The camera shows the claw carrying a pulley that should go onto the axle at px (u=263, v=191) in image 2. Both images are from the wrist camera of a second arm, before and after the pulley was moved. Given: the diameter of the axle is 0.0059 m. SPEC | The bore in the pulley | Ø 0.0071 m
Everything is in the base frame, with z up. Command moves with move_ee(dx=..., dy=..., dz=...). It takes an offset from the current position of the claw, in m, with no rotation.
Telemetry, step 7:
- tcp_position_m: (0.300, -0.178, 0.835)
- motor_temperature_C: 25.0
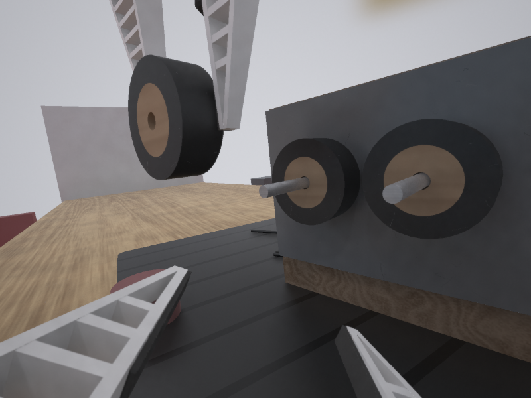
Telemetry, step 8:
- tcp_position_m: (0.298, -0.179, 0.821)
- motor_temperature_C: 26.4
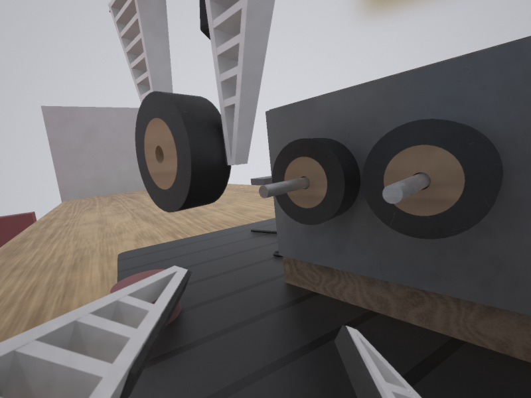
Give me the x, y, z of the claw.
(0.298, -0.179, 0.821)
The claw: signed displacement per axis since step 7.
(-0.002, -0.001, -0.014)
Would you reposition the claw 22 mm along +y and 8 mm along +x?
move_ee(dx=0.008, dy=0.022, dz=0.000)
